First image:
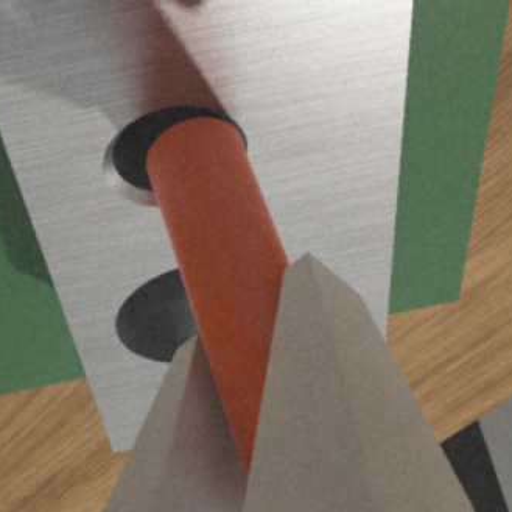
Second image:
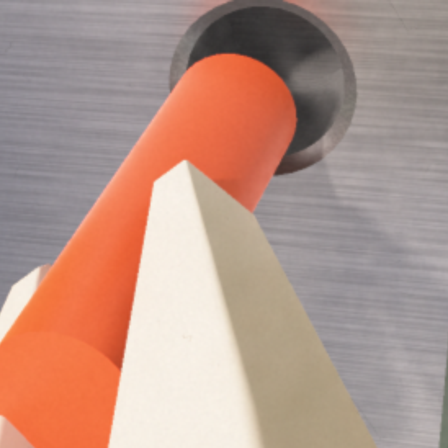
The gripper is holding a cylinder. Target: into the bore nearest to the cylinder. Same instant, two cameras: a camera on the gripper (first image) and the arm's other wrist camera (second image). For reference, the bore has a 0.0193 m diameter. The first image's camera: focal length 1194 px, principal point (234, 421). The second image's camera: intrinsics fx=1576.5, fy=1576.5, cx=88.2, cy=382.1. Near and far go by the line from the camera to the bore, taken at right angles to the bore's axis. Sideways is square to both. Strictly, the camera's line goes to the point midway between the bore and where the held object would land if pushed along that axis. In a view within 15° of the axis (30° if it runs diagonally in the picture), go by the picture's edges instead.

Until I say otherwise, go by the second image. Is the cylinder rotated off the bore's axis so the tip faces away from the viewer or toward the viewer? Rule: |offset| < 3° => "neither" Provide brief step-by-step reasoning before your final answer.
If it were straight, the cylinder would be seen about 26° from end-on
It's seen about 32° from end-on
Its tail end leans 32 - 26 = 6° away from the viewer, so its tip points toward the viewer
=> Toward
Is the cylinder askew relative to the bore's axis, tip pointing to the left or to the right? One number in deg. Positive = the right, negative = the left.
2
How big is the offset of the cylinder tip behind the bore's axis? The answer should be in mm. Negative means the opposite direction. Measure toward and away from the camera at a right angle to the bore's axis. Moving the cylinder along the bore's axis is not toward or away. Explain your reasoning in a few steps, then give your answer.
The second image: tip at (234, 112), bore at (261, 89)
The first image: tip at (194, 156), bore at (175, 159)
Let g be the gap along the axis, d the offset away from the second image's camera, and s the offset to the right in the second image
s ≈ -1.6 mm
In the second image it looks 3.8 mm out along the axis: 0.42 g + 0.91 d + 0.01 s = 3.8
In the first image it looks 0.2 mm out along the axis: 0.76 g - 0.59 d - 0.29 s = 0.2
Solving: g = 2.1 mm, d = 3.2 mm
=> 3.2
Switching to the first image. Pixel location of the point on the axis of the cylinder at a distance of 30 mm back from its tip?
(248, 306)
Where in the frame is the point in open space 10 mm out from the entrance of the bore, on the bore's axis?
(187, 209)
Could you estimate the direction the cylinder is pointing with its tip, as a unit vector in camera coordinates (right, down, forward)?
[-0.26, -0.81, 0.53]
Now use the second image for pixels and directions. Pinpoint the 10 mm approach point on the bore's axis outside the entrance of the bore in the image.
(245, 123)
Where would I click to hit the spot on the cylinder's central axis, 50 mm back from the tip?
(90, 350)
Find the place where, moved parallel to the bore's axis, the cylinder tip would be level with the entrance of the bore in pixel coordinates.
(238, 105)
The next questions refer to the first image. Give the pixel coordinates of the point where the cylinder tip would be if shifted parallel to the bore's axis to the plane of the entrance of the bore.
(192, 145)
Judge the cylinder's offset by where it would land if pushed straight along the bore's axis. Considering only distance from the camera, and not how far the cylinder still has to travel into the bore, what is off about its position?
It is too close to the camera
